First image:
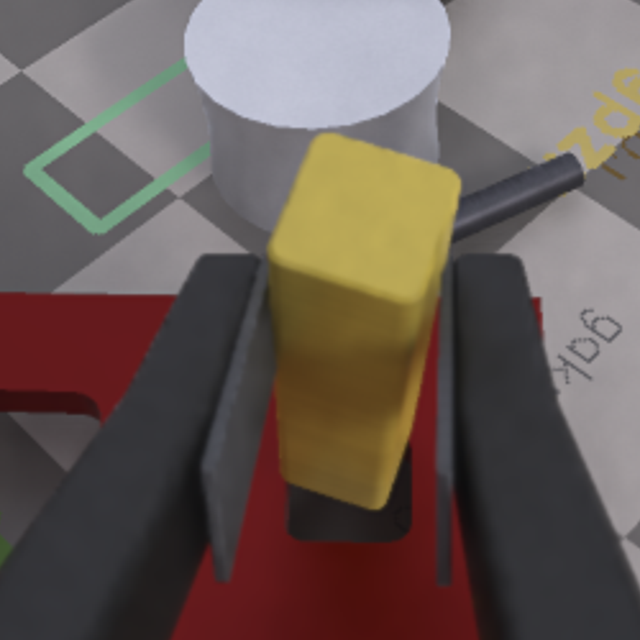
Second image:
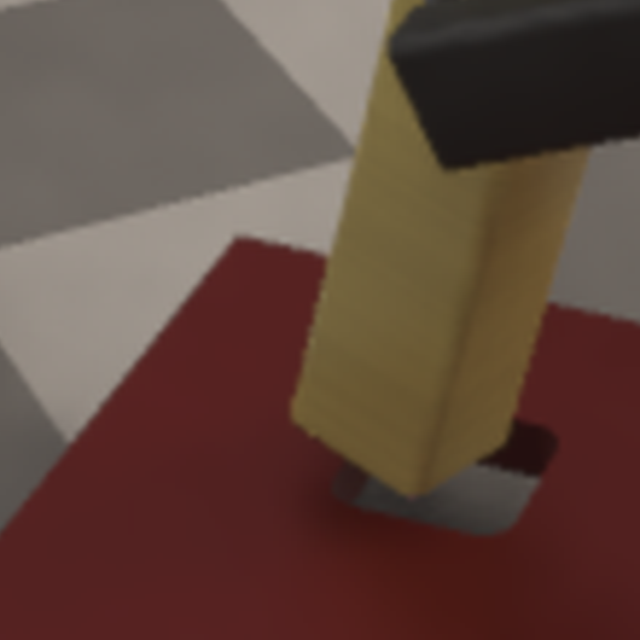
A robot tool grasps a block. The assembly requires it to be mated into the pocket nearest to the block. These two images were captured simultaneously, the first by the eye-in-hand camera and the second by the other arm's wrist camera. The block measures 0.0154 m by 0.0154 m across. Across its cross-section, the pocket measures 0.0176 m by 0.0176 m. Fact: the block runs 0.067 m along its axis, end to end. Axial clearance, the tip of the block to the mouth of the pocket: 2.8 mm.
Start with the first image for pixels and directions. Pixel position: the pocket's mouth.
[348, 486]
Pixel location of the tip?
[346, 447]
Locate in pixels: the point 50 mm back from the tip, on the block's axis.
[359, 292]
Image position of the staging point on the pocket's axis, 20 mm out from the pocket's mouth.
[342, 409]
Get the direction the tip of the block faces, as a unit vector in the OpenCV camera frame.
[-0.10, 0.50, 0.86]
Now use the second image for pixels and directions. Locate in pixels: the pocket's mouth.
[446, 464]
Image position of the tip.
[398, 429]
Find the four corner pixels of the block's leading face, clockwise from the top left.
[289, 418], [386, 362], [505, 440], [411, 500]
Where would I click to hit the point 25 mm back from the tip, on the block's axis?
[459, 204]
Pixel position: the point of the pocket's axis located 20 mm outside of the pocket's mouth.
[447, 282]
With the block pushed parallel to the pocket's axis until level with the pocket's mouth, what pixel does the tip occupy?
[398, 454]
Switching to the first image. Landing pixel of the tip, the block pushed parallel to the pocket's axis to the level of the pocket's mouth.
[347, 457]
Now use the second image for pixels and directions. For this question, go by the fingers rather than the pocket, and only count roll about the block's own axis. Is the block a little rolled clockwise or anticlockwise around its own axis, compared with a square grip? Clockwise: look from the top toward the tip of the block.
clockwise
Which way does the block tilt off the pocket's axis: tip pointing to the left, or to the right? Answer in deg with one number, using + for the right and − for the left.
-12
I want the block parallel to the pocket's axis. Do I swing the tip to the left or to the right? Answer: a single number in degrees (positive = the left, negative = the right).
-12
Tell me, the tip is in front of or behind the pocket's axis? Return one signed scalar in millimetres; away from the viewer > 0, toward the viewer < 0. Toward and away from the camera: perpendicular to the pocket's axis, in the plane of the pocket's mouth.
+1.4
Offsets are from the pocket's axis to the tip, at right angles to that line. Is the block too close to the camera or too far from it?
Too far
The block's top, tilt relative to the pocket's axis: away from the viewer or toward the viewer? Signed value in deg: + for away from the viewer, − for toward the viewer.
0
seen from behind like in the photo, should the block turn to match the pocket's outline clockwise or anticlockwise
anticlockwise
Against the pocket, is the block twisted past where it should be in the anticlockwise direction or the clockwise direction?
clockwise
